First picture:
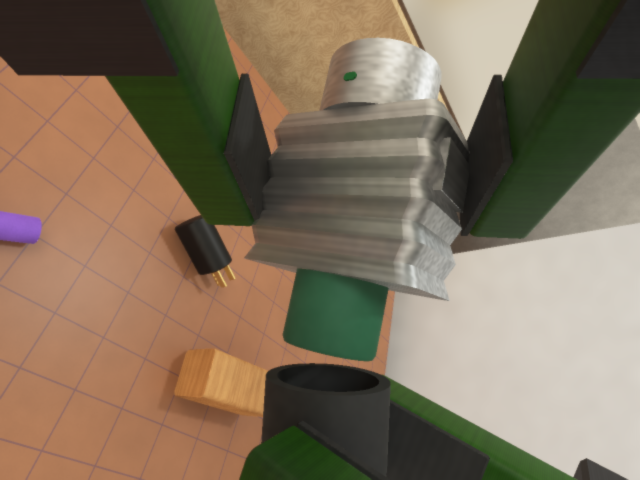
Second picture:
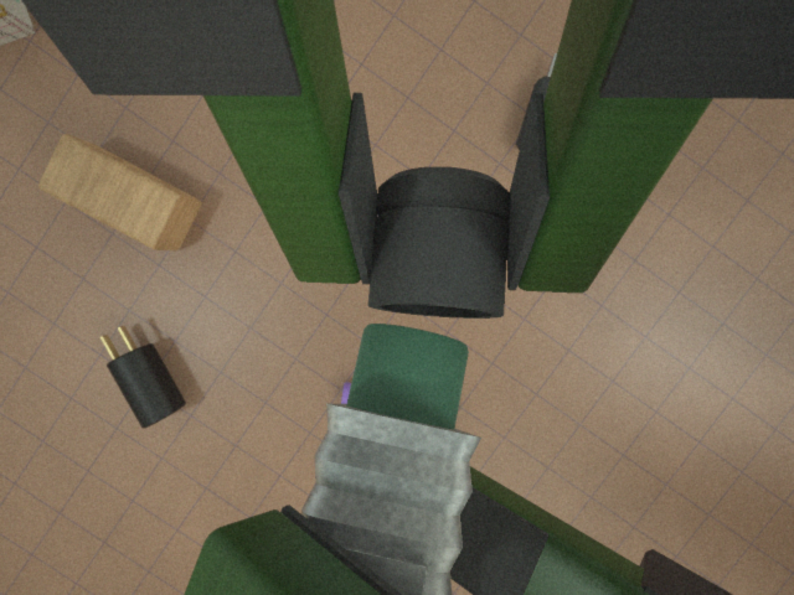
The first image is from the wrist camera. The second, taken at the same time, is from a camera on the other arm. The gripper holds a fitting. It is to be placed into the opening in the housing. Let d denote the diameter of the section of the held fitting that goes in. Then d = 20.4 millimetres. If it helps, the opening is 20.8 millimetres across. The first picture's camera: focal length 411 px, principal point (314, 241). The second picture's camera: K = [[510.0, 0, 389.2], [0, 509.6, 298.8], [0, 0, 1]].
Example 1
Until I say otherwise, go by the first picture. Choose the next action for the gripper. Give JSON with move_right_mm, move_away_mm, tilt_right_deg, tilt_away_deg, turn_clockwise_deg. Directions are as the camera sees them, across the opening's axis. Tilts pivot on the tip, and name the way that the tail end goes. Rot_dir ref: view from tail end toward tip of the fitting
{"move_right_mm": 0.3, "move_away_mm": -3.7, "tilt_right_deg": -9, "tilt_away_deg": -3, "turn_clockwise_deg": 0}

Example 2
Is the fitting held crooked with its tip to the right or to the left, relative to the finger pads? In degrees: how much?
left, 8.5°
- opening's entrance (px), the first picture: (327, 377)
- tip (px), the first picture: (327, 349)
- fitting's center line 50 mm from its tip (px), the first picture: (372, 130)
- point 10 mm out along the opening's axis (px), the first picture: (330, 327)
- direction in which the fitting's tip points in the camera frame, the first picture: [-0.21, 0.97, -0.13]
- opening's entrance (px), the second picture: (434, 311)
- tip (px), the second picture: (416, 336)
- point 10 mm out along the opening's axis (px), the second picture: (431, 364)
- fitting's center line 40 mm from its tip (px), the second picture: (370, 558)
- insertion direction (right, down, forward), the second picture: [0.08, -0.99, 0.11]
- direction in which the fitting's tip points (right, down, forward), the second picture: [0.21, -0.96, 0.20]
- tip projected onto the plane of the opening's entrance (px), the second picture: (418, 311)
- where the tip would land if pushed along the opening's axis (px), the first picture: (326, 372)

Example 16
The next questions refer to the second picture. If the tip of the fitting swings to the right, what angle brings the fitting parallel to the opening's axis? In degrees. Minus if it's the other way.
-7.2

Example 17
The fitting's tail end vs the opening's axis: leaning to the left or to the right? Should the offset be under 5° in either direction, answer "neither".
left
